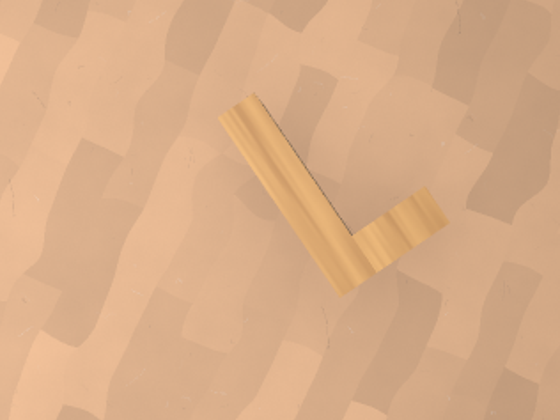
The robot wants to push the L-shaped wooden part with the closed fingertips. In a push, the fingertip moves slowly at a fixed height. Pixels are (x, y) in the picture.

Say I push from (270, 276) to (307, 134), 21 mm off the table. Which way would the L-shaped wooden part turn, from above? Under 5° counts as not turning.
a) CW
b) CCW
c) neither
a
